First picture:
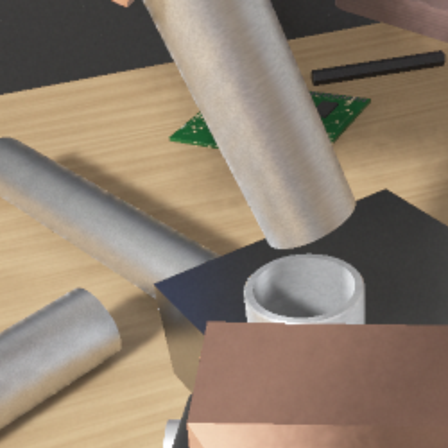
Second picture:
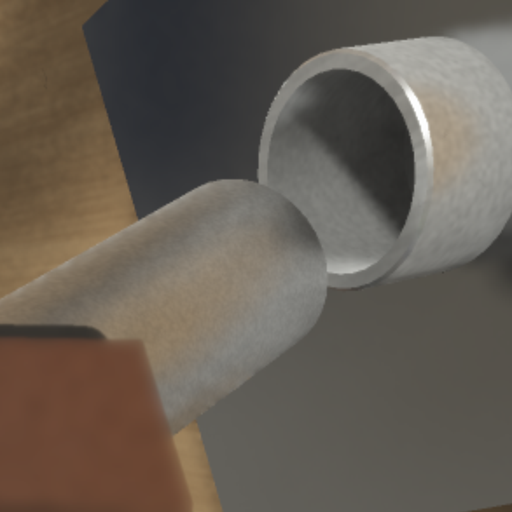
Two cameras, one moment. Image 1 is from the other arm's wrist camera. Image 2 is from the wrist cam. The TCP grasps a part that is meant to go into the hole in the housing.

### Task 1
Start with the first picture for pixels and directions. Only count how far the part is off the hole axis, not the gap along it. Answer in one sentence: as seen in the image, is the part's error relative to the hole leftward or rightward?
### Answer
Its error is rightward.
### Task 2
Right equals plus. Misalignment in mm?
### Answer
2.5 mm
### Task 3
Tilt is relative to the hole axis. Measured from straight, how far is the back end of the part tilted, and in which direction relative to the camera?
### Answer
7°, away from the camera
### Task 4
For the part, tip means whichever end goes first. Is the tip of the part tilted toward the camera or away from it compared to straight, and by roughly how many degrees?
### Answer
Toward the camera, 7°
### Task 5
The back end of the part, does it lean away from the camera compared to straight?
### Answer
Yes
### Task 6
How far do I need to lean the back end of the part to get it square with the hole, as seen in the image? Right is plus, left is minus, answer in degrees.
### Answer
21°
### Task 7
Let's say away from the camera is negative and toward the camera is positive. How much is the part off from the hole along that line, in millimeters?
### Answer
-9.9 mm
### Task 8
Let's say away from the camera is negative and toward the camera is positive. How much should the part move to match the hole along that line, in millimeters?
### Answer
+9.9 mm
